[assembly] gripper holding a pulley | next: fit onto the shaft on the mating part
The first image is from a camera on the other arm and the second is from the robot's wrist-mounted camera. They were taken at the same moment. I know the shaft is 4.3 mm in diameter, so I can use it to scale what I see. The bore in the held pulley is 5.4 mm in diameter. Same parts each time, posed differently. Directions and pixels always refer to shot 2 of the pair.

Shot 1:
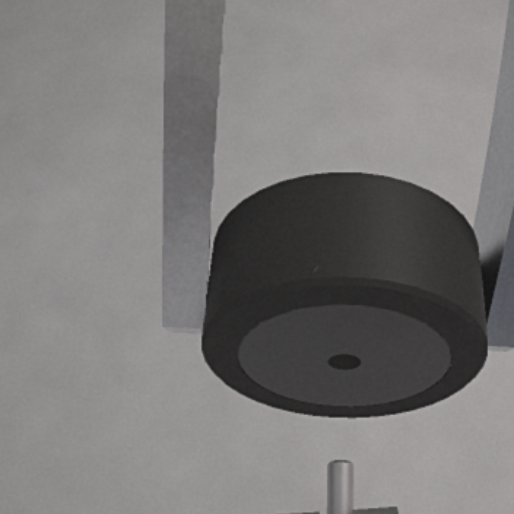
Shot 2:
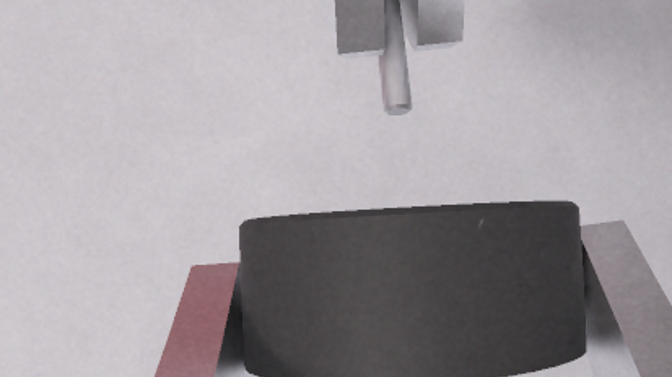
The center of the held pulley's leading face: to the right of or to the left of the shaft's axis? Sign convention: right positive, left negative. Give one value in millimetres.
-0.1
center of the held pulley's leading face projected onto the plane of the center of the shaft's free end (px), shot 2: (397, 106)

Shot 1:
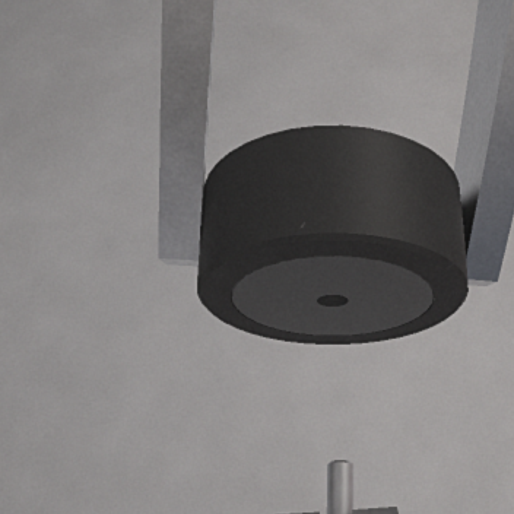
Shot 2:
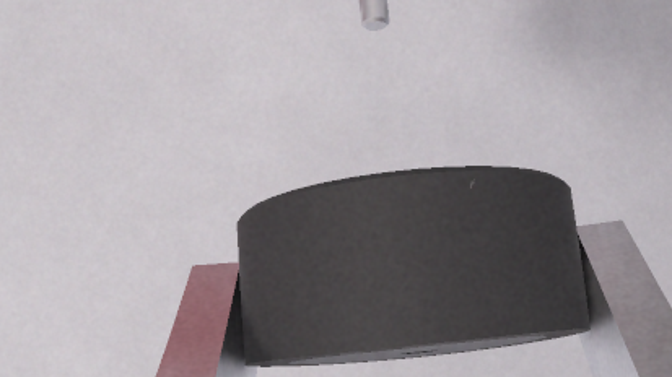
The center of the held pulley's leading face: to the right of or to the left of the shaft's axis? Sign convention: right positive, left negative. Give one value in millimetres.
1.2
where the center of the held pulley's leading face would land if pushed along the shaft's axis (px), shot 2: (384, 27)

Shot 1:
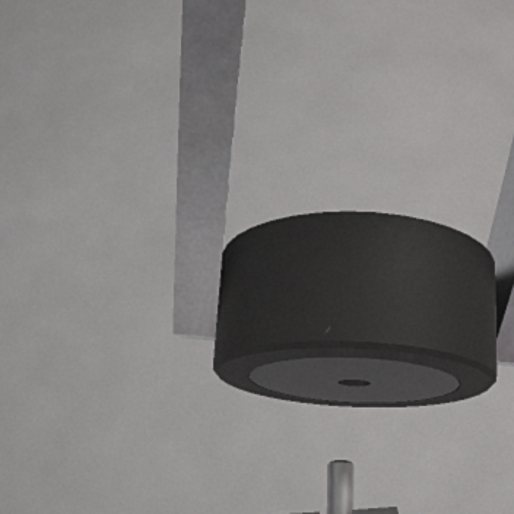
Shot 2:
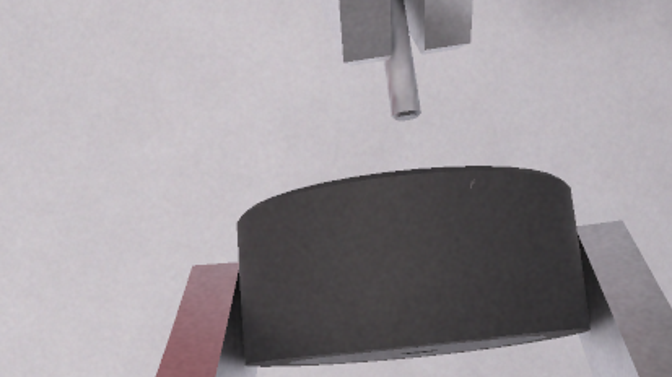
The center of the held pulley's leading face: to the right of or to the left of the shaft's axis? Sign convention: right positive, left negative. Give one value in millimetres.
-2.2
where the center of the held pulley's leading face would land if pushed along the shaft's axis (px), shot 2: (391, 119)

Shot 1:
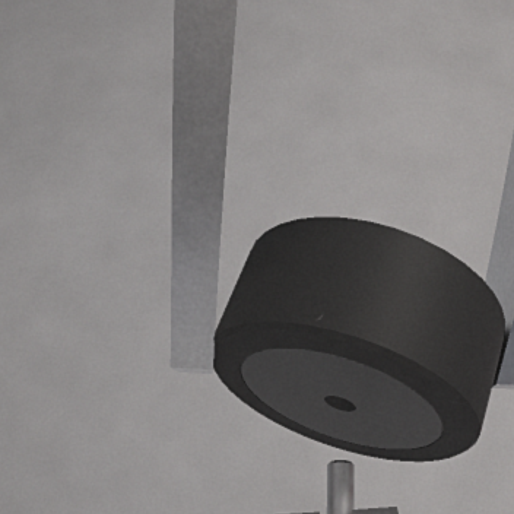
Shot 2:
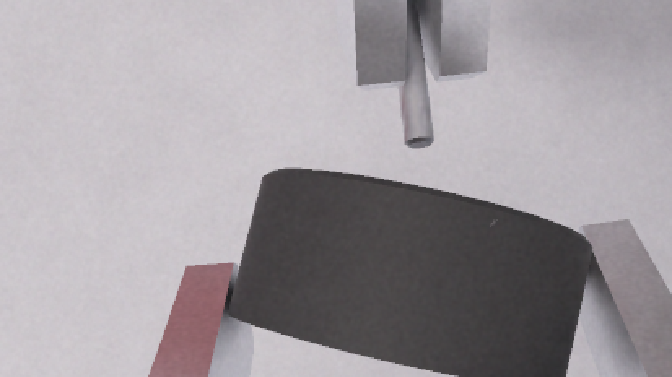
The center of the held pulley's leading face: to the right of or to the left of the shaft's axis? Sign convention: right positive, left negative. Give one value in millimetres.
0.0
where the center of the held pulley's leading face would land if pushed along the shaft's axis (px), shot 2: (420, 146)

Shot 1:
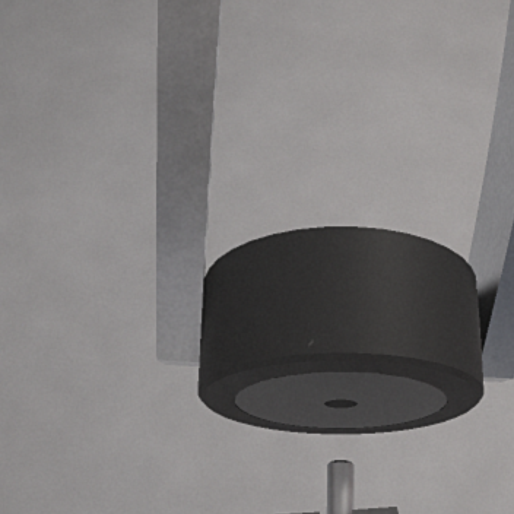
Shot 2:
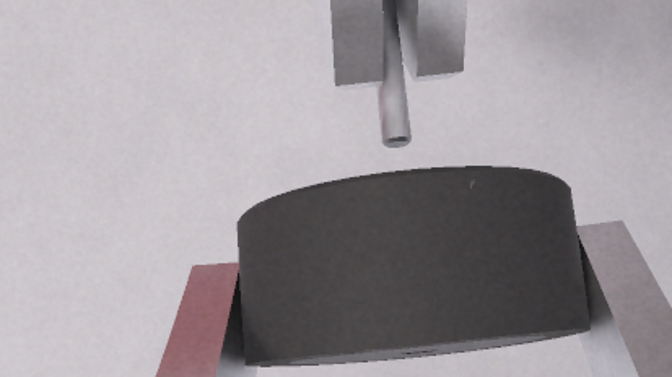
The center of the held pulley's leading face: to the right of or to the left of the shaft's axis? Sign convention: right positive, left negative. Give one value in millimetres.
0.0
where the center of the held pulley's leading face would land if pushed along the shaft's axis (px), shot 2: (397, 144)
